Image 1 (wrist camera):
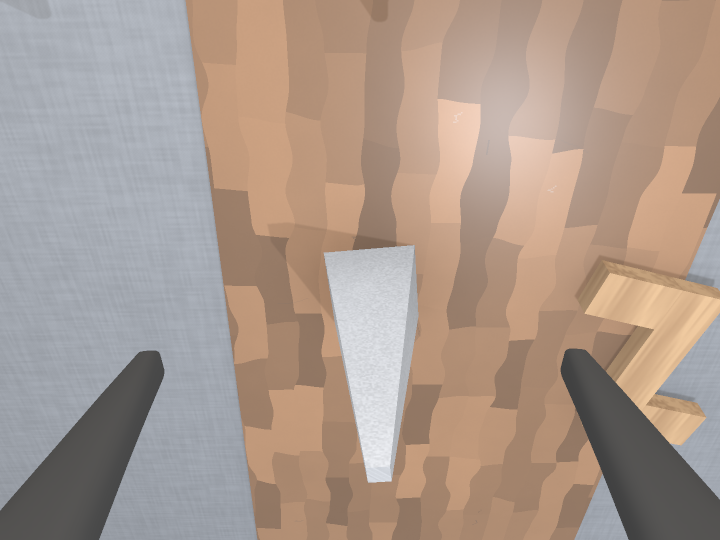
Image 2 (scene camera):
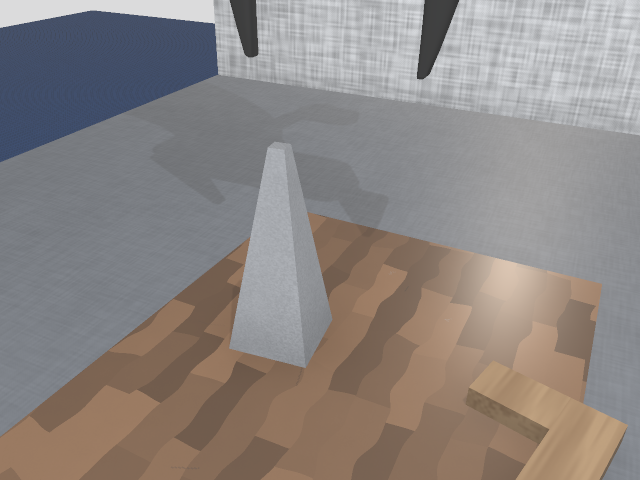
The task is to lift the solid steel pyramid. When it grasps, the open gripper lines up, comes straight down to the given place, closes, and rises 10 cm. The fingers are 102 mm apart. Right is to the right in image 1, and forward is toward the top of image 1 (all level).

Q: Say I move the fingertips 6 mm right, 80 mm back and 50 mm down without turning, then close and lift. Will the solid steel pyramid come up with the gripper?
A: Yes.

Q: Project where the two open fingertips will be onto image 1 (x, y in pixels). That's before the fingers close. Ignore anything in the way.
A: (251, 421) and (503, 420)

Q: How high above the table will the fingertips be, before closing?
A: 88 mm
